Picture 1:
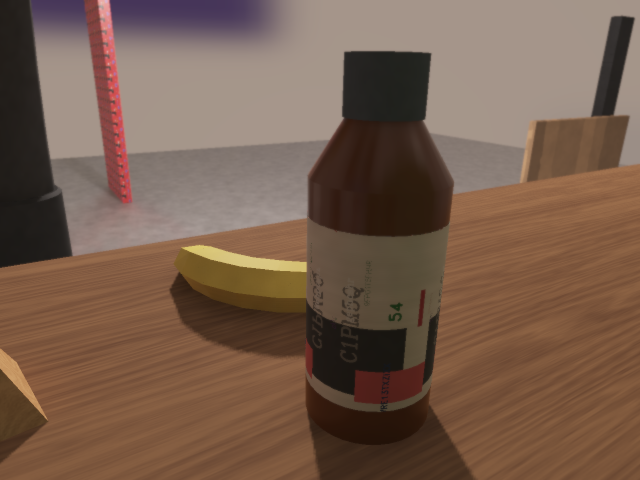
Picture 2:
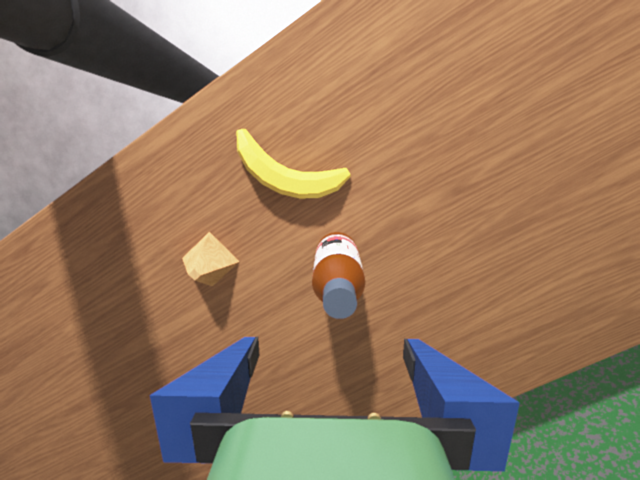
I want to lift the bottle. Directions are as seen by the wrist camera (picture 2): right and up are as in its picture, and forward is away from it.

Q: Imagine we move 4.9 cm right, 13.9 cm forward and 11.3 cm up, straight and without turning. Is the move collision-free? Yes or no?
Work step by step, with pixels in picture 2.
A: Path of the gripper's tip: [330, 346] to [371, 195]
Height above the table: 20.0 cm to 3.4 cm
Nothing is in the way.
Answer: Yes

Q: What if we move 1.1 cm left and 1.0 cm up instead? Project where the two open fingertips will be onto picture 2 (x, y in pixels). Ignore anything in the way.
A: [241, 329] and [384, 330]

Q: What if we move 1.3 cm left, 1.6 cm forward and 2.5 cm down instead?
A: [245, 374] and [377, 377]

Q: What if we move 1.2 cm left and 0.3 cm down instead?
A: [239, 350] and [383, 352]

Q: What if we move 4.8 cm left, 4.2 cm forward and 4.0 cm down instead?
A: [207, 379] and [323, 381]

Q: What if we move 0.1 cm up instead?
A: [259, 343] and [403, 345]

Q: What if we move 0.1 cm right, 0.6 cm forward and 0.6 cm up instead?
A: [262, 332] and [402, 334]

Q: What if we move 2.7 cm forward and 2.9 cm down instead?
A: [266, 373] and [392, 376]

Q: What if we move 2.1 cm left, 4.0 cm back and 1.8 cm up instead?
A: [198, 337] and [381, 339]
